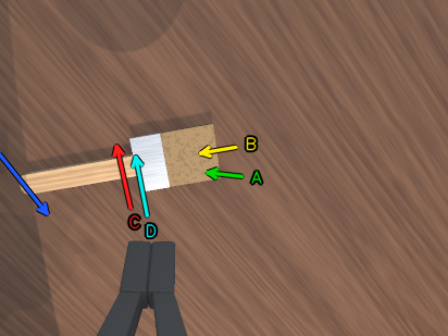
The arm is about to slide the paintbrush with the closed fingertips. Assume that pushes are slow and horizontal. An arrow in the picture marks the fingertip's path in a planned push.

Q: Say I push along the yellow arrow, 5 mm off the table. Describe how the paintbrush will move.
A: It slides along with almost no turn.
